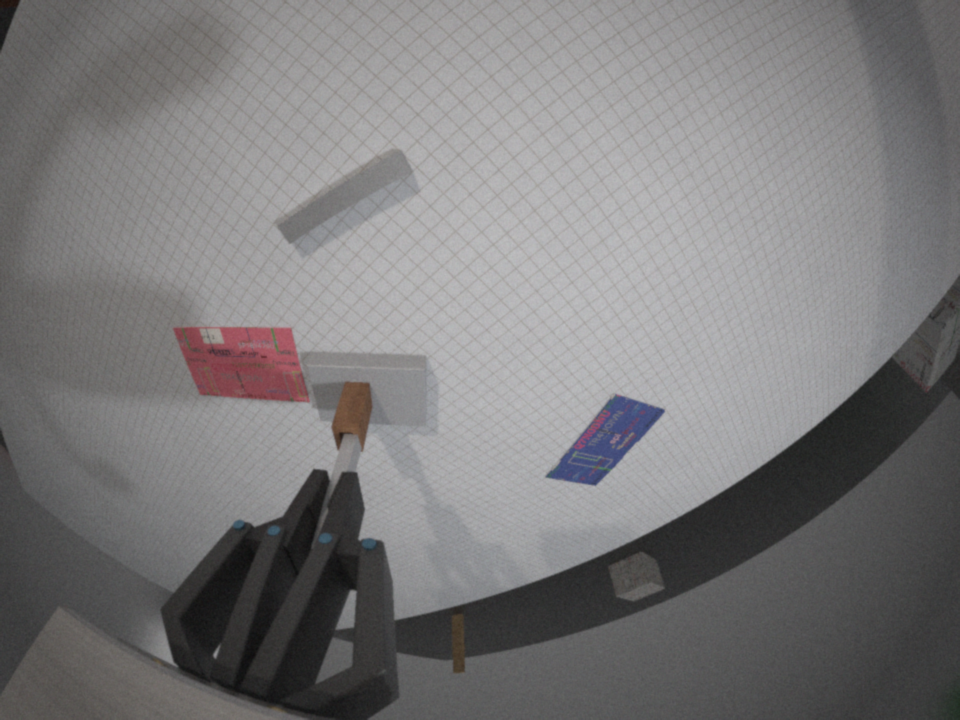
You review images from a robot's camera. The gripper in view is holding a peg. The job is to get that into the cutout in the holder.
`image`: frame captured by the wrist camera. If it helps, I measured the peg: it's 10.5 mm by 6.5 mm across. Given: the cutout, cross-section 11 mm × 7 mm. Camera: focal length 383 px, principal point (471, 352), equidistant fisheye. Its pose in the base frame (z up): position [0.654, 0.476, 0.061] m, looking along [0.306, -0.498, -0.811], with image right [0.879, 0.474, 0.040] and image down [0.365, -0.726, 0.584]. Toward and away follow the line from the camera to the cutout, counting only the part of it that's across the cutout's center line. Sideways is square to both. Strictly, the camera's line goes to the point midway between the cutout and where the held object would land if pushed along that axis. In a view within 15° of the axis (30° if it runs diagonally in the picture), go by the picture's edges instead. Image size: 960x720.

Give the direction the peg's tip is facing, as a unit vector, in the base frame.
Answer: [0.04, 0.01, -1.00]
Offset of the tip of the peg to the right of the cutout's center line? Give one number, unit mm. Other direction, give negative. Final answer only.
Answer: 2.9
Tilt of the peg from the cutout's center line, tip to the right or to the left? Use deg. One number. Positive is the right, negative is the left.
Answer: 2
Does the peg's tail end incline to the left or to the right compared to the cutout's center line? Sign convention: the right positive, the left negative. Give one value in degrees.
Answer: -2
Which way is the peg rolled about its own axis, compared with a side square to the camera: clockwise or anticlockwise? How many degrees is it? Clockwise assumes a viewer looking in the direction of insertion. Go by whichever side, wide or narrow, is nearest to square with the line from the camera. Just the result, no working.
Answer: 23° anticlockwise
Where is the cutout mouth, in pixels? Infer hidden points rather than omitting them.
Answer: (347, 440)
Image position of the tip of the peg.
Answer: (353, 441)
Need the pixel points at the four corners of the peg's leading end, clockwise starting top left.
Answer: (344, 433), (357, 434), (361, 448), (349, 448)
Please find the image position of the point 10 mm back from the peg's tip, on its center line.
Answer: (348, 457)
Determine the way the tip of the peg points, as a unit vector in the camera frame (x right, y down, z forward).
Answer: [0.00, -0.58, 0.82]
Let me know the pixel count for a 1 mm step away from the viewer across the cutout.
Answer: 1.3
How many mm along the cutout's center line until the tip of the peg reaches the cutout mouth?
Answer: 0.3 mm
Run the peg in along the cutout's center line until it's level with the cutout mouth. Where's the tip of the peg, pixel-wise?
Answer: (353, 441)
